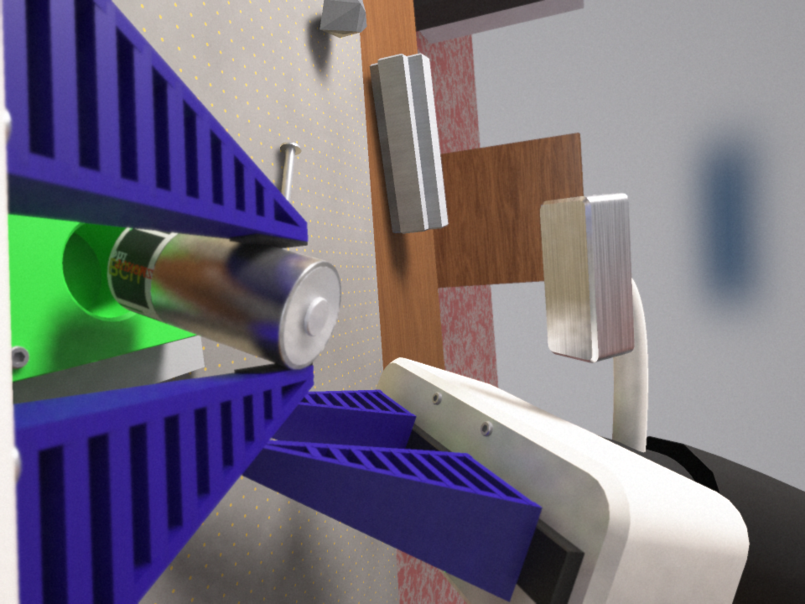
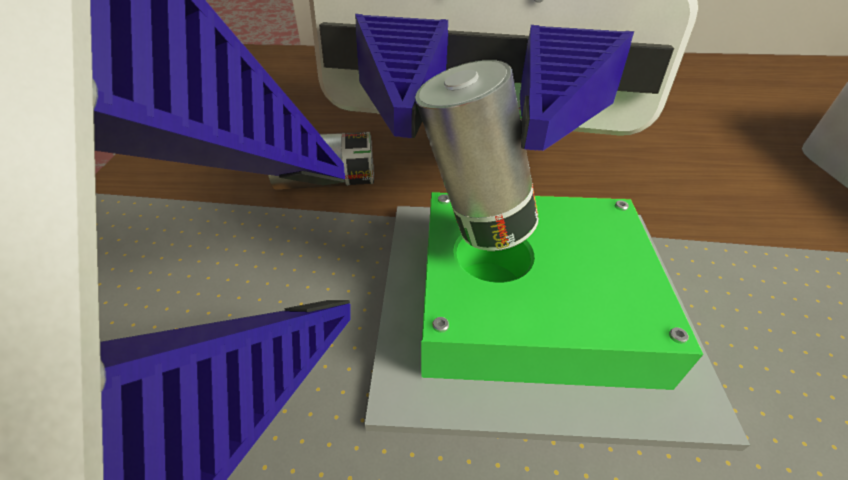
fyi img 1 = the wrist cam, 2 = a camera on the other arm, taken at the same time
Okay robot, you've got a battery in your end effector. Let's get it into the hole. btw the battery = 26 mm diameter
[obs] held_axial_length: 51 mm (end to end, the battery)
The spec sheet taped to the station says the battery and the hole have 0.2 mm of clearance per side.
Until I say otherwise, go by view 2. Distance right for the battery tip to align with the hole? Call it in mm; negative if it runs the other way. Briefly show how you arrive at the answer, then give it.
Leading end at (498,223), hole at (493,252)
Gap along the axis ≈ 13.6 mm
Pushed straight in, it lands at (493,252)
Its miss has a component of 0.1 px right
Scale that way ≈ 2.84 px/mm
Offset = 0.1 / 2.84 = 0.0 mm
Answer: 0.0
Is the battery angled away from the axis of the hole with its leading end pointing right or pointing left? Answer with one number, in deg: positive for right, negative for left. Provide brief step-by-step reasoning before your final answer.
Leading end at (498,223)
50 mm back along its center line: (461,82)
If it were straight, that would be at (523,76)
The difference has a component of 60.0 px left
At about 3.89 px/mm, that's 60.0 / 3.89 = 15.4 mm
Its back end leans asin(15.4 / 50) = 18° that way, so its leading end points right
Answer: +18
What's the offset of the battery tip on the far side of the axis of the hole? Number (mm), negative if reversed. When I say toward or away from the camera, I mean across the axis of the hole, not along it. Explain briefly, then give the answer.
View 2: leading end at (498,223), hole at (493,252)
View 1: leading end at (150,264), hole at (112,268)
Let g be the gap along the axis, d the offset away from view 2's camera, and s the offset to the right in view 2
s ≈ 0.0 mm
In view 2 it looks 9.7 mm out along the axis: 0.71 g + 0.7 d = 9.7
In view 1 it looks 8.9 mm out along the axis: 0.66 g - 0.74 d + 0.15 s = 8.9
Solving: g = 13.6 mm, d = 0.1 mm
Answer: +0.1
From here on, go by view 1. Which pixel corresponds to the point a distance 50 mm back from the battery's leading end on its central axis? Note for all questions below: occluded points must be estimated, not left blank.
(314,316)
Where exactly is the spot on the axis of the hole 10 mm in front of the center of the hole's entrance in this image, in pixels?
(140,265)
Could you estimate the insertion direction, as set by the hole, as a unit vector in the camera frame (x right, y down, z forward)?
[-0.94, 0.05, 0.34]
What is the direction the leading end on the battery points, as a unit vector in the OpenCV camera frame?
[-0.91, -0.26, 0.32]
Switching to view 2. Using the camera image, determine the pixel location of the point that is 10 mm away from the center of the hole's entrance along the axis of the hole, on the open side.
(497,231)
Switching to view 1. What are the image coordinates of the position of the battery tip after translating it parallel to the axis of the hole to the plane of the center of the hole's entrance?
(112,268)
